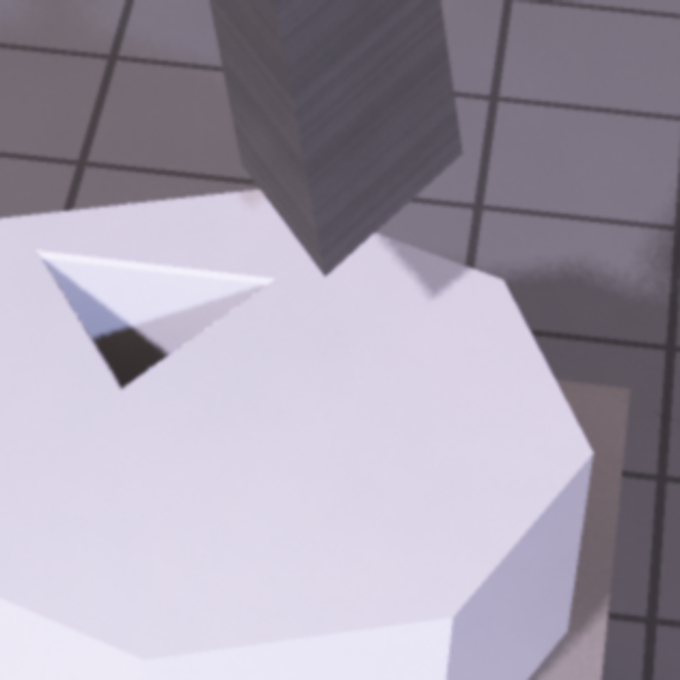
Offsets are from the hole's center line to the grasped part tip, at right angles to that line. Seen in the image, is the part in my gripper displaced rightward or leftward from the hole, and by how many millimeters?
Rightward, 21.6 mm

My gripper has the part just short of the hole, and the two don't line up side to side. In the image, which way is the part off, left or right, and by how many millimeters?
Right, 21.6 mm

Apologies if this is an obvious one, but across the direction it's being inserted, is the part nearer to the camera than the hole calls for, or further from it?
nearer

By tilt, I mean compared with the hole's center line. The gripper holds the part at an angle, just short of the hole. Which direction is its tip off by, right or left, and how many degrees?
Right, 12 degrees
